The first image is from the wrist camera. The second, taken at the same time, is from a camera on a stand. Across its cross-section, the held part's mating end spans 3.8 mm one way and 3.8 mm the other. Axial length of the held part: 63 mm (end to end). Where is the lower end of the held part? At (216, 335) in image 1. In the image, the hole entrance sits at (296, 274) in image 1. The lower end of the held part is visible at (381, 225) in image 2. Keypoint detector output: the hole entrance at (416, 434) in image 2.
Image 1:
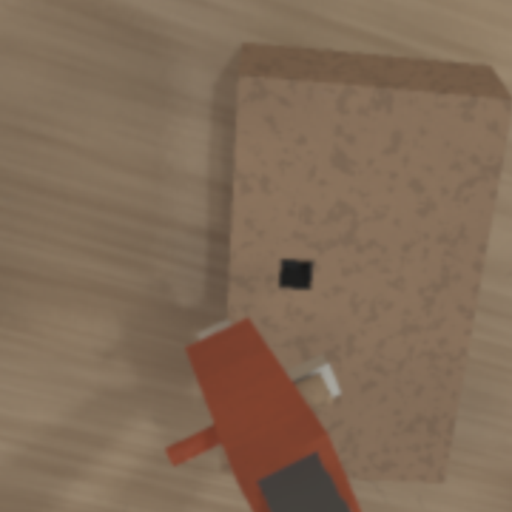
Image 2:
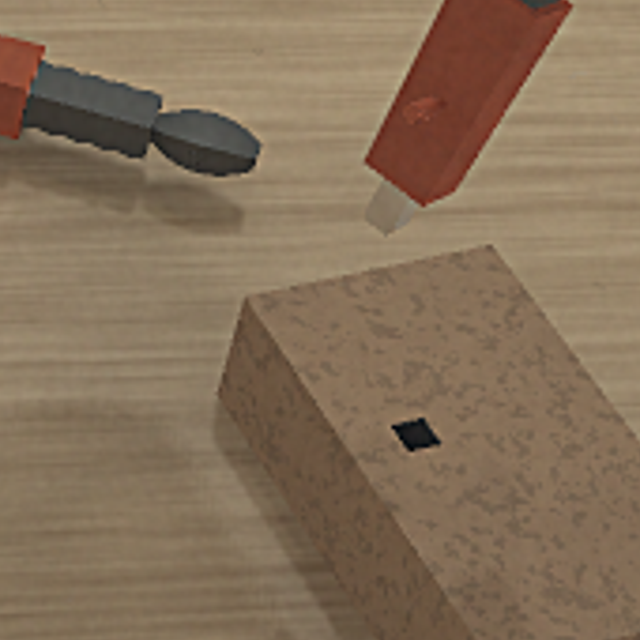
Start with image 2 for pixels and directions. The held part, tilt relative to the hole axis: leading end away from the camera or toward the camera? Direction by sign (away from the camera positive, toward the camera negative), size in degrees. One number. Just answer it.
-13
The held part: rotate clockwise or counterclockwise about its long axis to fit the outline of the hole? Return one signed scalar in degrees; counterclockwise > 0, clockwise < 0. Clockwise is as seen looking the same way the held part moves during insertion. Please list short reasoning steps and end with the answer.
Across its leading end, its midline runs from (372, 218) to (391, 232)
Matched to the hole, that would run from (376, 218) to (387, 233)
So it's rolled about 24° counterclockwise
Answer: -24
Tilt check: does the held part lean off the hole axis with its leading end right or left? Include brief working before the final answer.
Leading end at (381, 225)
20 mm back along its center line: (465, 77)
If it were straight, that would be at (427, 84)
The difference has a component of 33.5 px right
At about 9.41 px/mm, that's 33.5 / 9.41 = 3.6 mm
Its rear end leans asin(3.6 / 20) = 10° that way, so its leading end points left
Answer: left
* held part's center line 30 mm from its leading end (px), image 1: (295, 486)
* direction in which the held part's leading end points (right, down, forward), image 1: [-0.35, -0.47, 0.81]
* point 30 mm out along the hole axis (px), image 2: (484, 247)
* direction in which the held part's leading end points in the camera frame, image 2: [-0.35, 0.71, 0.62]
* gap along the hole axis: 30.1 mm
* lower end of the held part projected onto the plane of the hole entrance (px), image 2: (320, 415)
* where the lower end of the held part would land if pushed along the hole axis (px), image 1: (227, 228)
